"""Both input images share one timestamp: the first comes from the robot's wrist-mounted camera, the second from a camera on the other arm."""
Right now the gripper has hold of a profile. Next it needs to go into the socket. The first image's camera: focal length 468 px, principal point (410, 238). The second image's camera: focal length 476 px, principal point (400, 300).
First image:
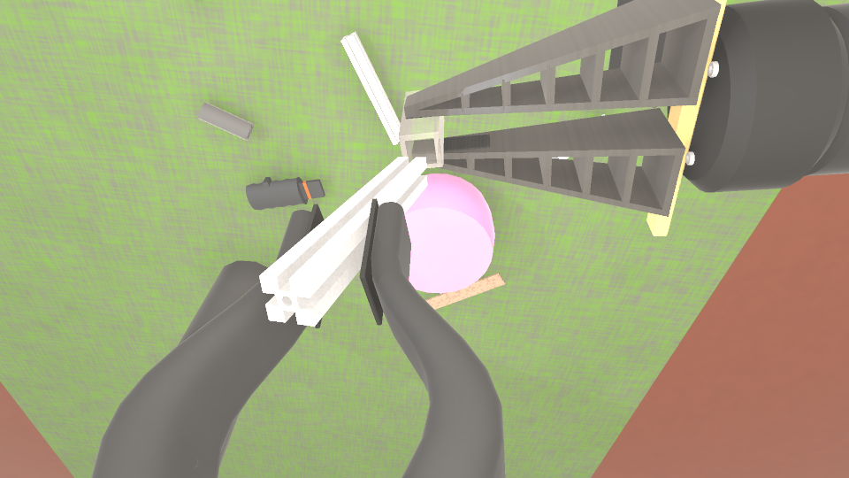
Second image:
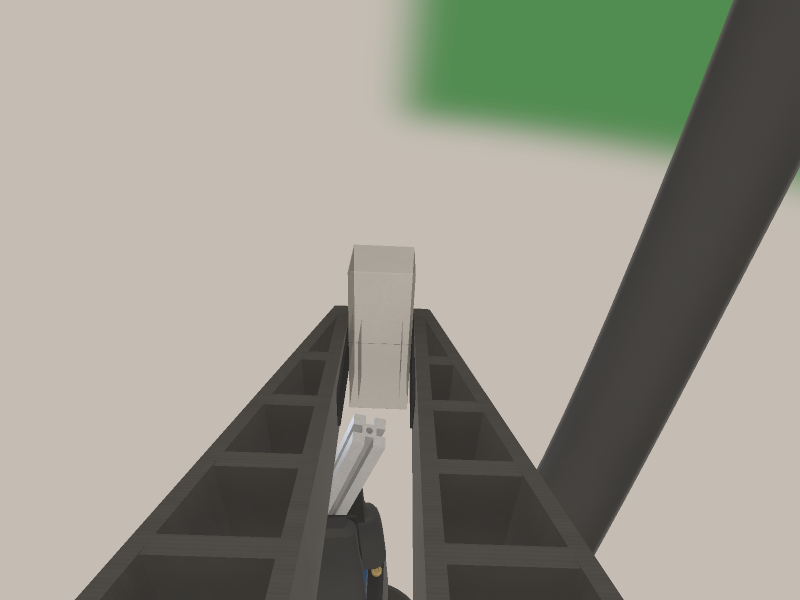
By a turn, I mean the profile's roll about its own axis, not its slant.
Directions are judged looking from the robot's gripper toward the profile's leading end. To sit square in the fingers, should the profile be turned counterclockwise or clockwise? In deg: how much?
4° counterclockwise
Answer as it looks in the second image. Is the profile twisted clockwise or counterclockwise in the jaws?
Counterclockwise
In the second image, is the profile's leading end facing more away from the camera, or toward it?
Toward
